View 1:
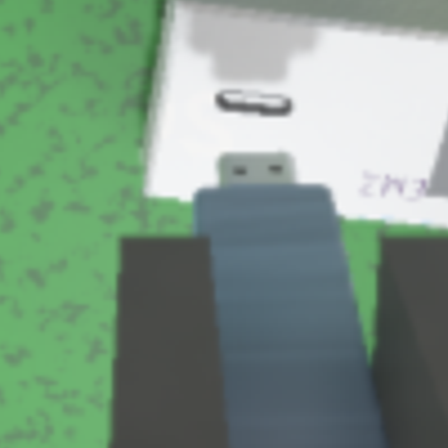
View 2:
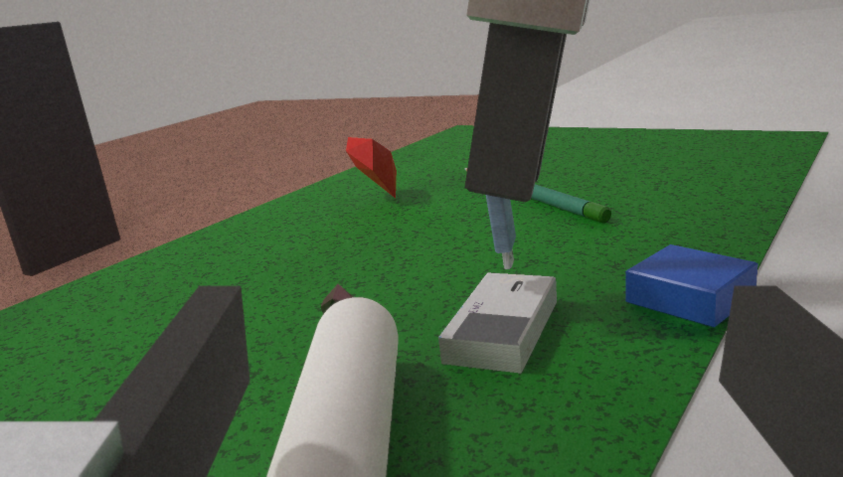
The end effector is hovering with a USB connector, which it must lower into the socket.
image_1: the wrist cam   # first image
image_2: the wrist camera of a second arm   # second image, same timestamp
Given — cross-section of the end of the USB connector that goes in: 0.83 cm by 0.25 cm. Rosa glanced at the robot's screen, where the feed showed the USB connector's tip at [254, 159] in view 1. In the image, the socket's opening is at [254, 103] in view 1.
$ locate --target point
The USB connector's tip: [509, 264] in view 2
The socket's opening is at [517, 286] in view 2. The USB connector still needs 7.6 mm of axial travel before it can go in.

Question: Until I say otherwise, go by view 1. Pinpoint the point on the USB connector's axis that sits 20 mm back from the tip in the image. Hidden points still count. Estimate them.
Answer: [275, 293]
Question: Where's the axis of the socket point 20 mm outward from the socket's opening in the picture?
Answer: [271, 212]
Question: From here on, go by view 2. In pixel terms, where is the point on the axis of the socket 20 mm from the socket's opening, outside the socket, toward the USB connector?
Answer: [513, 229]
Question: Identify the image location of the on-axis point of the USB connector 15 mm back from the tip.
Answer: [502, 222]
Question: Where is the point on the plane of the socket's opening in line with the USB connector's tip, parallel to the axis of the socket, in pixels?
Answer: [510, 285]
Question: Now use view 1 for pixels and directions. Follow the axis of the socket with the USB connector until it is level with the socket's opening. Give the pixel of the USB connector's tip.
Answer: [248, 120]
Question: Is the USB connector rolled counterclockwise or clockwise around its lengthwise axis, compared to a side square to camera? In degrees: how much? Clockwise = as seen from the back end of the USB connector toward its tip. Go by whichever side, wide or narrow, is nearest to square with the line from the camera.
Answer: Clockwise, 9°
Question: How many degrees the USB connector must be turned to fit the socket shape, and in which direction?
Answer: 8° clockwise
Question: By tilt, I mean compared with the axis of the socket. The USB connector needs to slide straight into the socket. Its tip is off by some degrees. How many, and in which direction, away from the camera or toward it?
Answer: 5 degrees, toward the camera.
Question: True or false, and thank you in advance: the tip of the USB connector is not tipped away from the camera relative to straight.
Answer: True
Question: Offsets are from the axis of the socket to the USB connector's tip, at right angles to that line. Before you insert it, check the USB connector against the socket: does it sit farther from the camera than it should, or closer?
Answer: Farther
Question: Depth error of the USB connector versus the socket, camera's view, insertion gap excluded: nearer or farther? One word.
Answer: farther
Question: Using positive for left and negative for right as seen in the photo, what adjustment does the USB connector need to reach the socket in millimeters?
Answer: -1 mm
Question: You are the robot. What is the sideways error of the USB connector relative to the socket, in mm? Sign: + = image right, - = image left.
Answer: -1 mm
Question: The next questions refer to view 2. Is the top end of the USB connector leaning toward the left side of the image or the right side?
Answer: Left side
